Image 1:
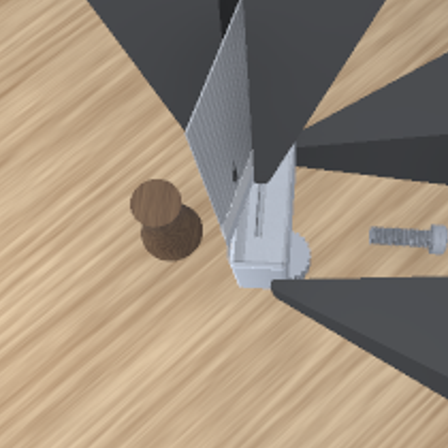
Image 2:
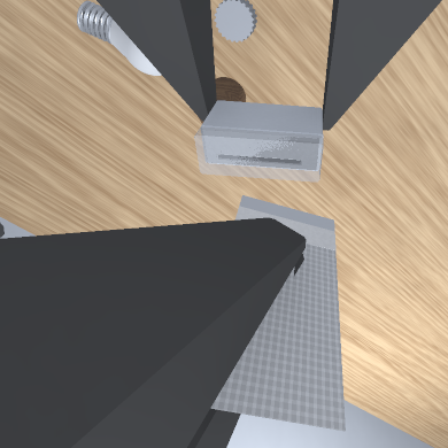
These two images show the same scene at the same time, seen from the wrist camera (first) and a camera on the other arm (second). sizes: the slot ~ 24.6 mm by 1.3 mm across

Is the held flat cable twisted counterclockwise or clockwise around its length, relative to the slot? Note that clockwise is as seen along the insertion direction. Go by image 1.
Clockwise

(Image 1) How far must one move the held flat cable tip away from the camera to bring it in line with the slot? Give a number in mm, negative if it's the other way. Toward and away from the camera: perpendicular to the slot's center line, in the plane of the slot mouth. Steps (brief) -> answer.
Image 1: tip at [248, 193], slot at [261, 187]
Image 2: tip at [289, 208], slot at [259, 159]
Let g be the gap along the axis, d the offset away from image 1's camera, and s the offset to the right in image 1
s ≈ -3.2 mm
In image 1 it looks -0.7 mm out along the axis: 0.42 g + 0.91 d + 0.02 s = -0.7
In image 2 it looks 10.2 mm across the axis (right is positive): -0.88 d - 0.47 s = 10.2
Solving: g = 19.9 mm, d = -9.9 mm
So: 9.9

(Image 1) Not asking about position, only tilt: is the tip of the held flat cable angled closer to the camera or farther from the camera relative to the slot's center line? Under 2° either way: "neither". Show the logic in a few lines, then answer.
If it were straight, the held flat cable would be seen about 25° from end-on
It's seen about 25° from end-on
Its rear end leans 25 - 25 = 0°
So: neither

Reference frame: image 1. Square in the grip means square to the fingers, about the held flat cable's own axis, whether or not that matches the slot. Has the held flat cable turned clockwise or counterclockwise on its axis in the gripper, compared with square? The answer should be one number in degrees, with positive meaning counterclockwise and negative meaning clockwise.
-15
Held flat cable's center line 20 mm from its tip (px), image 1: [237, 144]
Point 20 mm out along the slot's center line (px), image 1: [254, 146]
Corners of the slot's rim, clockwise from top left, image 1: [262, 140], [268, 140], [260, 236], [254, 235]
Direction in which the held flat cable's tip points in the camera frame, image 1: [0.01, 0.24, 0.97]
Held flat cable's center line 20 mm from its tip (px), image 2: [281, 275]
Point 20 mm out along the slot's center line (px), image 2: [247, 204]
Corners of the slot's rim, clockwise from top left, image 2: [217, 154], [300, 160], [300, 164], [218, 158]
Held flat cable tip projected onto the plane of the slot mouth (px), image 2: [294, 163]
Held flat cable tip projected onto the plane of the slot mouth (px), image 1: [255, 228]
